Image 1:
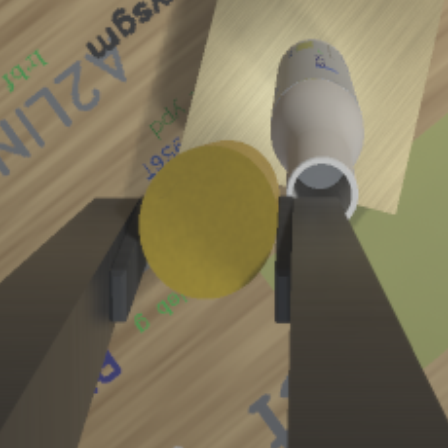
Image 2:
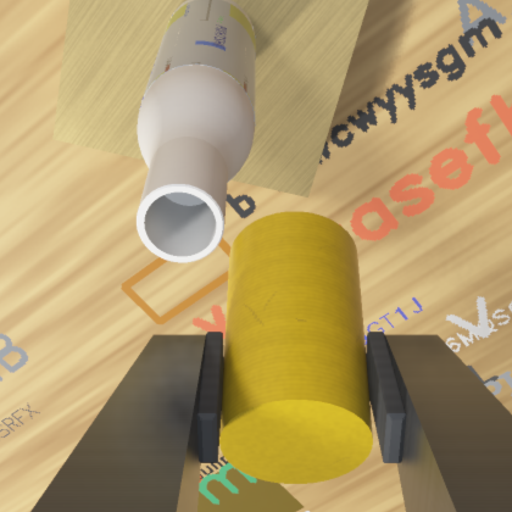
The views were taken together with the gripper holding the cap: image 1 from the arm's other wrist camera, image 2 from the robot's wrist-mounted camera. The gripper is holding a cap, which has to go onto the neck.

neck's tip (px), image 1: (322, 194)
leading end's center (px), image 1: (226, 197)
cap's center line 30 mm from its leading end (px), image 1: (208, 219)
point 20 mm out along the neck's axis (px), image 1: (326, 246)
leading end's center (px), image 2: (293, 257)
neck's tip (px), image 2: (180, 225)
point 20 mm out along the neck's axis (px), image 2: (168, 299)
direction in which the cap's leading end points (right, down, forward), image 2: [0.02, -0.76, 0.65]
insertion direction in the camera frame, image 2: [0.00, -0.56, 0.83]
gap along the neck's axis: 6.3 mm
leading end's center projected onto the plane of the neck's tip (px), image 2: (291, 236)
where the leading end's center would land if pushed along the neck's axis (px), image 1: (229, 183)
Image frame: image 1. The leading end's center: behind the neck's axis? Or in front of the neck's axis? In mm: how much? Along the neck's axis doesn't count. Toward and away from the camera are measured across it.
in front, 0.4 mm
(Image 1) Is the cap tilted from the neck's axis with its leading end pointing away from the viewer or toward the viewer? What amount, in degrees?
away, 15 degrees
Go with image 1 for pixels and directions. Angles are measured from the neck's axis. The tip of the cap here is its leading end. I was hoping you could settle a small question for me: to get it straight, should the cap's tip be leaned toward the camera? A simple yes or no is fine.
Yes
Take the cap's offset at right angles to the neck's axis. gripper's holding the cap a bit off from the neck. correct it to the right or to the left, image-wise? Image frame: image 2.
to the left
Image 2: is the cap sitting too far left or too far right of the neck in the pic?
too far right
